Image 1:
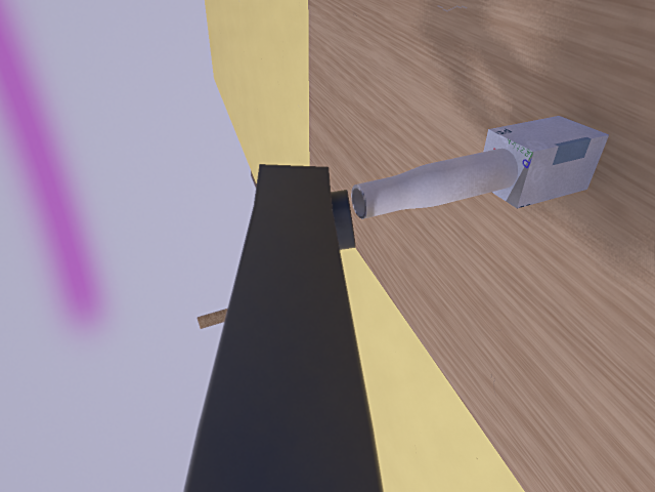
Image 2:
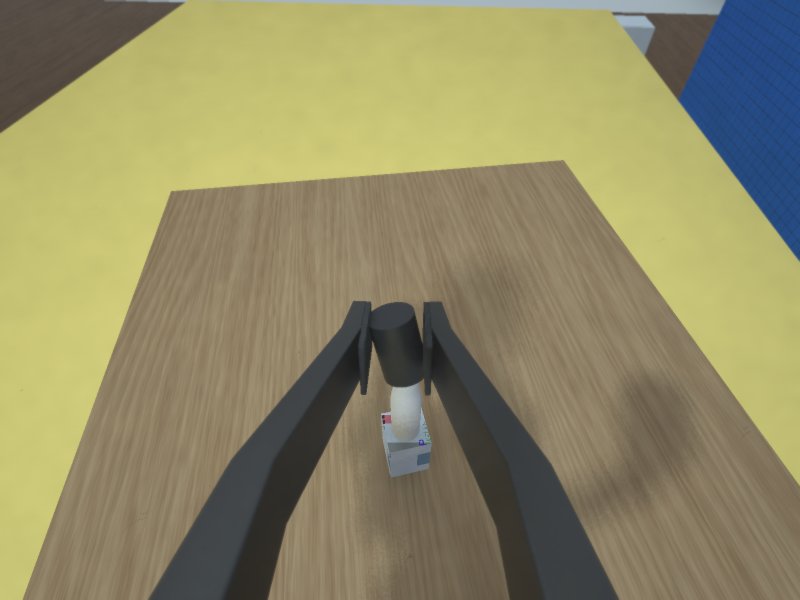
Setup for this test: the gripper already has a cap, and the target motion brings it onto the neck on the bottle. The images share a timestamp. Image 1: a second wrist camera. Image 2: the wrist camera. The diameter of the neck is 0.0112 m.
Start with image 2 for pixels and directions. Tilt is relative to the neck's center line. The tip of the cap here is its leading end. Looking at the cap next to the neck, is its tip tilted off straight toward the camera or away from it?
Its tip is tilted off toward the camera.
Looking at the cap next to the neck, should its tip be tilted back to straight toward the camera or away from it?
Its tip should be tilted back away from the camera.
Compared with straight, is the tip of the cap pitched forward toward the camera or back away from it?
The tip is pitched forward toward the camera.
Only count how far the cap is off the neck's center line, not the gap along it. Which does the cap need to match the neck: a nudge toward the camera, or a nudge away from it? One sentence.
It needs a nudge away from the camera.
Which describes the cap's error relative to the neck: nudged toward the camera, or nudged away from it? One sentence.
It's nudged toward the camera.
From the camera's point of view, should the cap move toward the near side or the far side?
Toward the far side.
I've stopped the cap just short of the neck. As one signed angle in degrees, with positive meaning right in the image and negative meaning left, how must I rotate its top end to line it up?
13°
